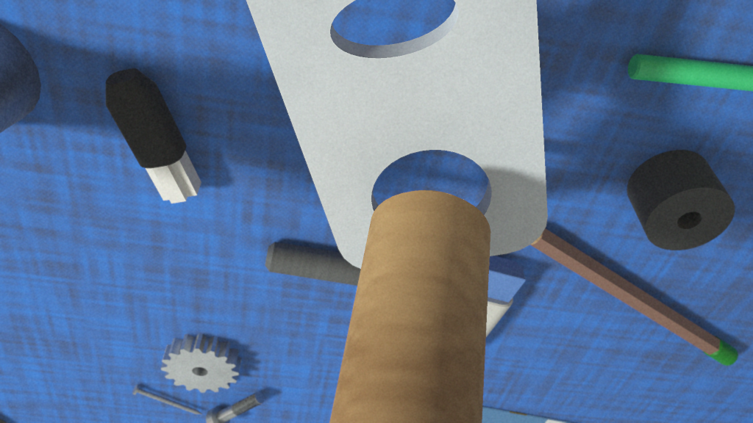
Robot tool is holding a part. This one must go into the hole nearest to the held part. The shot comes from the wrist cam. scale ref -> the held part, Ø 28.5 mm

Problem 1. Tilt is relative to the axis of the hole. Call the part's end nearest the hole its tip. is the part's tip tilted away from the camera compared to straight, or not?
no
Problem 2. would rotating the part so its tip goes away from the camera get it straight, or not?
yes
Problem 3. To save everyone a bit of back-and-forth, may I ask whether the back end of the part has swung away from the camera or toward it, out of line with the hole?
Away
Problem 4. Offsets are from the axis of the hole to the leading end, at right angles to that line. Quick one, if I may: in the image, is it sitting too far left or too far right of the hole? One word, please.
left
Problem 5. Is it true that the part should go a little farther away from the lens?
No
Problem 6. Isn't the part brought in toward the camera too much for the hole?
No
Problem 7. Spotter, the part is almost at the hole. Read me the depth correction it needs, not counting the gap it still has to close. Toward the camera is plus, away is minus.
+0.6 mm
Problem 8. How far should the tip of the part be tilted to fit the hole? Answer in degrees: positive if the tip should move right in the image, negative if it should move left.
-9.9°
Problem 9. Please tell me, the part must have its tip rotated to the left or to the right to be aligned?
To the left.
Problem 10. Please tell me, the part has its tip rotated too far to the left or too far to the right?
Too far to the right.
